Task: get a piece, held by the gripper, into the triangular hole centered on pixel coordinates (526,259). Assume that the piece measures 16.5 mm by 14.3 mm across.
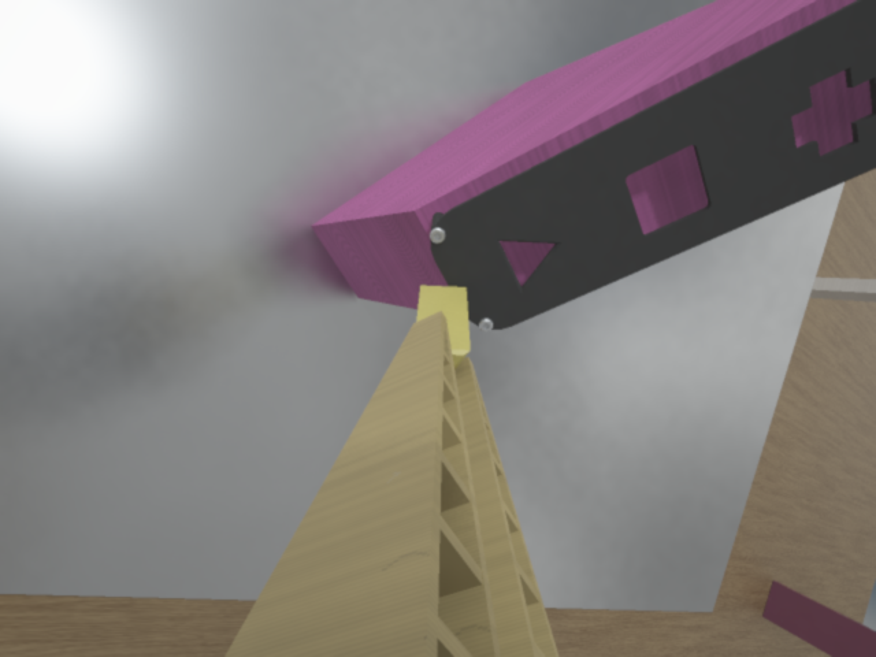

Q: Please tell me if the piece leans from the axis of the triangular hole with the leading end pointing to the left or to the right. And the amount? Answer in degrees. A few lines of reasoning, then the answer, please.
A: Leading end at [442, 296]
10 mm back along its center line: [442, 309]
If it were straight, that would be at [442, 308]
The difference has a component of 0.2 px to the left
At about 2.83 px/mm, that's 0.2 / 2.83 = 0.1 mm
Its back end leans asin(0.1 / 10) = 1° that way, so its leading end points to the right
Answer: Right, 1°
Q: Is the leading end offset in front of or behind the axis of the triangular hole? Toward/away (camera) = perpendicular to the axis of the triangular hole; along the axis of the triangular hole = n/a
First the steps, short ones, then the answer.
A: Leading end at [442, 296], triangular hole at [526, 259]
Gap along the axis ≈ 0.4 mm
Pushed straight in, it lands at [442, 296]
Its miss has a component of 22.6 px away from the viewer
Scale that way ≈ 2.55 px/mm
Offset = 22.6 / 2.55 = 8.9 mm
Answer: Behind
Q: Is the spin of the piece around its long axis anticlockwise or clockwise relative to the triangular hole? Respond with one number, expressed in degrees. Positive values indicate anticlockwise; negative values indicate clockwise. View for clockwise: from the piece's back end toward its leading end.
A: 0
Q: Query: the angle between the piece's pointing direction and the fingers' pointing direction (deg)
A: 2°
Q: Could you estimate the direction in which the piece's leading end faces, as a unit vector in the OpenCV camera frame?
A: [0.02, -0.51, 0.86]
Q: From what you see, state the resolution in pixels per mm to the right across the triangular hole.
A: 2.9
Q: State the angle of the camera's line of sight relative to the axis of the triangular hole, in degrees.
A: 22°
